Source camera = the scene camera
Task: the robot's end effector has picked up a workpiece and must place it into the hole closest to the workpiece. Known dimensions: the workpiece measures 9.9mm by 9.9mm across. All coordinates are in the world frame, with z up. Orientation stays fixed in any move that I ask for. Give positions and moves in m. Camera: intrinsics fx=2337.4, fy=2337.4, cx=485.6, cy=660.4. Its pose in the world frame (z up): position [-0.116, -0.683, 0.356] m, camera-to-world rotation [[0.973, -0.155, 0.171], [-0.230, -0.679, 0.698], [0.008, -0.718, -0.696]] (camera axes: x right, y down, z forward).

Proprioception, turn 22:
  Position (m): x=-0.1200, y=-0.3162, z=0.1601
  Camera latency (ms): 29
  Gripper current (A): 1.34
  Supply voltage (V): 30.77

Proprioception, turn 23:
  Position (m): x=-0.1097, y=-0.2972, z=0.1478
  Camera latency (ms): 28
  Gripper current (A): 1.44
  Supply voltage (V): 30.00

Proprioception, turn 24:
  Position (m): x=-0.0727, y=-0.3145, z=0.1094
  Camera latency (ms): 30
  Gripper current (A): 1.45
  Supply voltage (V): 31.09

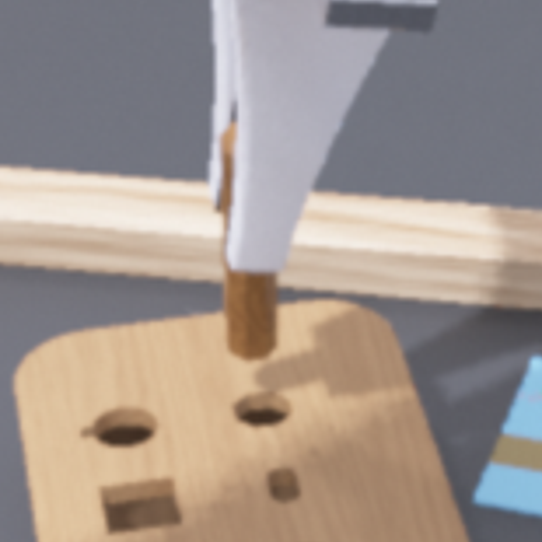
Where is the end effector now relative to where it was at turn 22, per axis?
x=0.0473, y=0.0017, z=-0.0507

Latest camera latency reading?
30 ms
